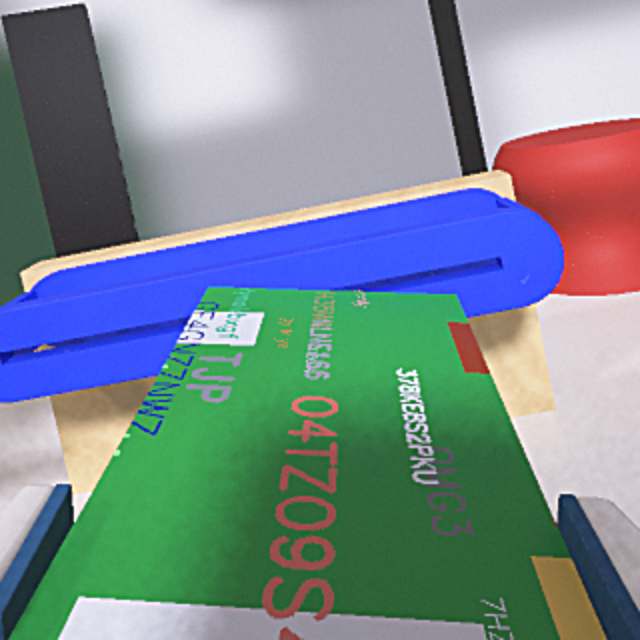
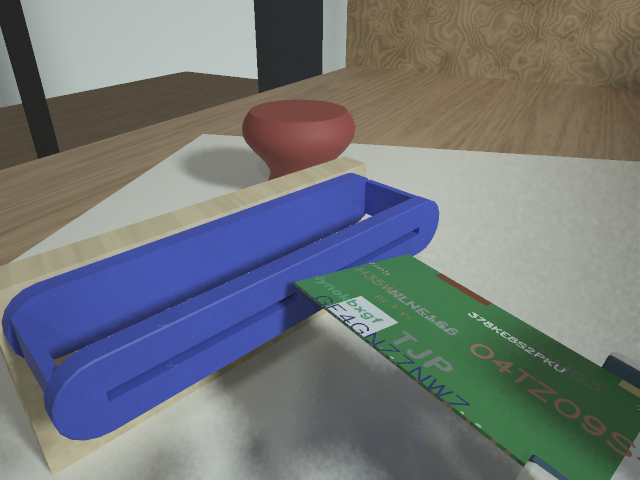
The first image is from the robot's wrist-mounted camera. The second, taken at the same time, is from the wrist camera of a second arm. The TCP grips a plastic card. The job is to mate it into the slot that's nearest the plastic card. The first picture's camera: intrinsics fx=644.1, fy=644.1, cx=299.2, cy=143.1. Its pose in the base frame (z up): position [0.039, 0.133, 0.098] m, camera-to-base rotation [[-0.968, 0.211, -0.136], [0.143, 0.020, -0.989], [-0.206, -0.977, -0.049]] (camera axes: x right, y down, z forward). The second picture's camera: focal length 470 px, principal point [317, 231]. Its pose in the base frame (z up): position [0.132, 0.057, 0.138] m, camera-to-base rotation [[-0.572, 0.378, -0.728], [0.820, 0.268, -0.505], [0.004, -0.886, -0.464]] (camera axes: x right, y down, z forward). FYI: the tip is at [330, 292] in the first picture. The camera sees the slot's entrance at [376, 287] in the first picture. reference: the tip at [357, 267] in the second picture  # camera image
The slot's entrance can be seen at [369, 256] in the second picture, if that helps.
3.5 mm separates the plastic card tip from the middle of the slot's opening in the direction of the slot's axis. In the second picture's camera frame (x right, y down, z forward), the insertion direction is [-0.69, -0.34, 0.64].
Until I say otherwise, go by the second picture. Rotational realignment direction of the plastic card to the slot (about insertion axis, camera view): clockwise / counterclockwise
counterclockwise
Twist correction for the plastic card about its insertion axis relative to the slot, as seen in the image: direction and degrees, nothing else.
counterclockwise 12.4°
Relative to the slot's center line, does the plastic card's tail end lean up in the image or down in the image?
Down
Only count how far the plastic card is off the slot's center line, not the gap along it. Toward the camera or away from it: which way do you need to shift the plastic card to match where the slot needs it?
Away
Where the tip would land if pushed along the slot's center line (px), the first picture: [330, 287]
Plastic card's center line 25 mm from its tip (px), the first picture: [327, 344]
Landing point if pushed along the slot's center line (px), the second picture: [349, 262]
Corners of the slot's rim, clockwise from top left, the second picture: [308, 285], [419, 226], [418, 234], [308, 293]
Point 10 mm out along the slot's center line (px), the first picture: [380, 300]
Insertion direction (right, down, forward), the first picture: [0.05, -0.06, 1.00]
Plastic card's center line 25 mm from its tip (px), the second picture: [419, 308]
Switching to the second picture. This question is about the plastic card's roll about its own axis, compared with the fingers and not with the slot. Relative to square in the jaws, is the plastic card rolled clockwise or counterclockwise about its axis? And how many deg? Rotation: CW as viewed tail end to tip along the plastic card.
0.0°
